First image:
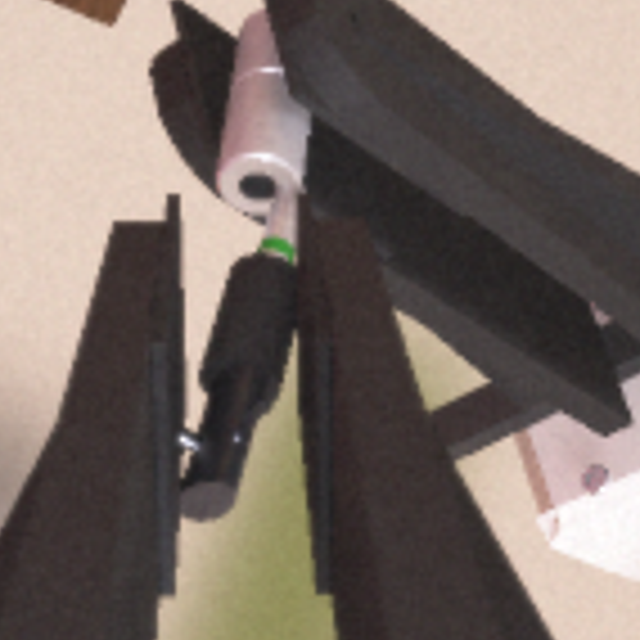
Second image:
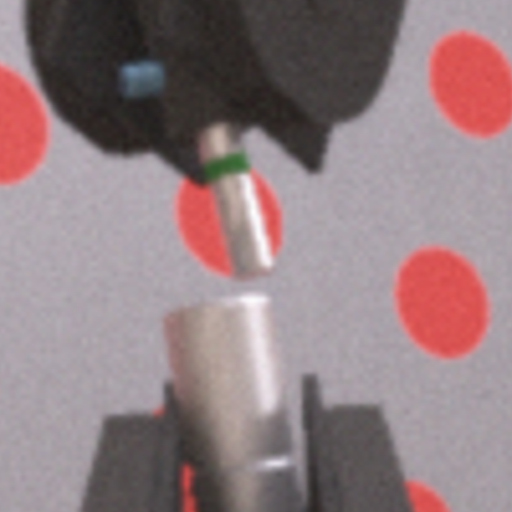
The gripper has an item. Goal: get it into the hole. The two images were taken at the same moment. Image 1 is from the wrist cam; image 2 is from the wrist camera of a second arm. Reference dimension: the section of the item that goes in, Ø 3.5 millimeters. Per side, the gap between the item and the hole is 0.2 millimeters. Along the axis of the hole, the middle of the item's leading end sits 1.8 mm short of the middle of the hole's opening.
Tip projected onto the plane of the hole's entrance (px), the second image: [258, 297]
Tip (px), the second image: [254, 274]
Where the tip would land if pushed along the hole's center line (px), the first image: [293, 182]
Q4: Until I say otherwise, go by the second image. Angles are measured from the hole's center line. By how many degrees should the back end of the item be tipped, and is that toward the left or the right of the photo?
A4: 5°, toward the right.
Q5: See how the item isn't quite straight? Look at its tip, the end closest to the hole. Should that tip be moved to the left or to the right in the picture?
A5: Left
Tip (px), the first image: [292, 194]
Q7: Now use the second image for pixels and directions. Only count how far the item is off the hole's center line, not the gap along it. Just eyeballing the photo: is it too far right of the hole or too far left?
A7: It's too far right.
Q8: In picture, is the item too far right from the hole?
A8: Yes
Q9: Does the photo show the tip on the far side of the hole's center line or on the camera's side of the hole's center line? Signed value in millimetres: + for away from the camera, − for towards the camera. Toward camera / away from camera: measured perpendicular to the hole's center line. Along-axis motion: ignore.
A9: -1.4
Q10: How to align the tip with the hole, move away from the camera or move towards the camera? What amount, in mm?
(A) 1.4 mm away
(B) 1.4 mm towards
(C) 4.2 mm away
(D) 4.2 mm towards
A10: A
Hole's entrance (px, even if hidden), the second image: [215, 305]
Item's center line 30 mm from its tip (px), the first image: [225, 432]
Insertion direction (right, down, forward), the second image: [0.16, 0.99, 0.01]
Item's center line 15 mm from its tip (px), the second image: [208, 92]
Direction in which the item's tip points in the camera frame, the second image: [0.24, 0.97, -0.07]
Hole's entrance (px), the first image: [258, 187]
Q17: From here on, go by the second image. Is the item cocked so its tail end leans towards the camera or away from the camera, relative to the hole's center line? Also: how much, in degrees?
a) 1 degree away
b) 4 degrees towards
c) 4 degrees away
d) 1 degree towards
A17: c
